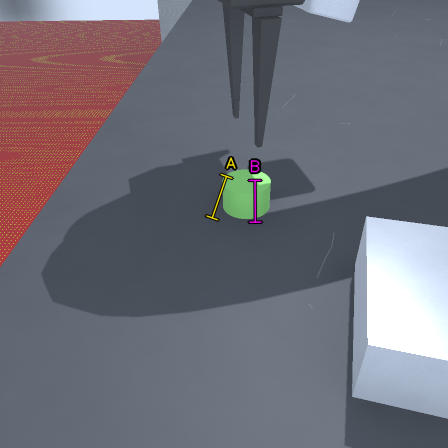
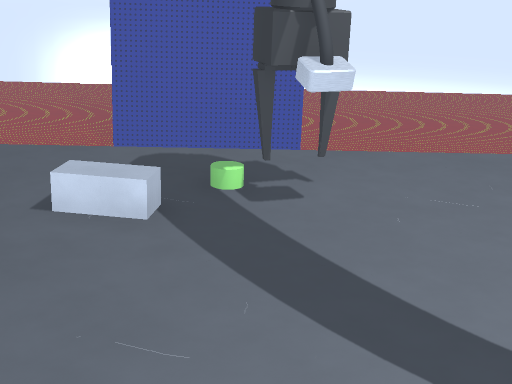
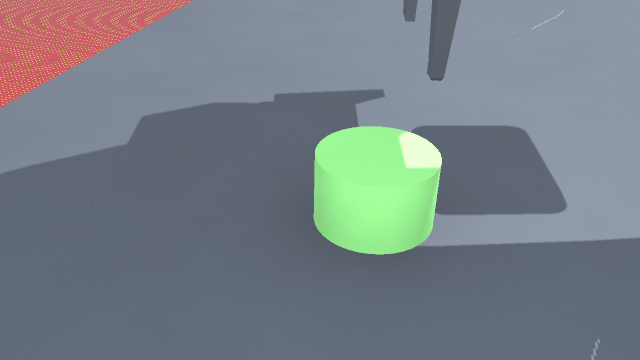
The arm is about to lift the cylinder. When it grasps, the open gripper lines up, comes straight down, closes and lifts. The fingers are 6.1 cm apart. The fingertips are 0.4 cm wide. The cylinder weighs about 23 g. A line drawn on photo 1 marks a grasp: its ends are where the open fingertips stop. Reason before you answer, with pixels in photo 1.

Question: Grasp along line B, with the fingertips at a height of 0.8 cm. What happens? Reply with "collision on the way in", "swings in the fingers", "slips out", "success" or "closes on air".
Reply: Open fingertips: [255, 222] and [255, 180]
Way in: clear.
The fingers overlap it by 1.5 cm from their tips.
Width at the pads: 3.5 cm
Once gripped, the pads press on it about 15° from head-on.
Weight: about 23 g
Center of mass: [246, 193], 0.7 cm horizontally from the middle of where it's gripped
The pads can hold that.
Answer: success
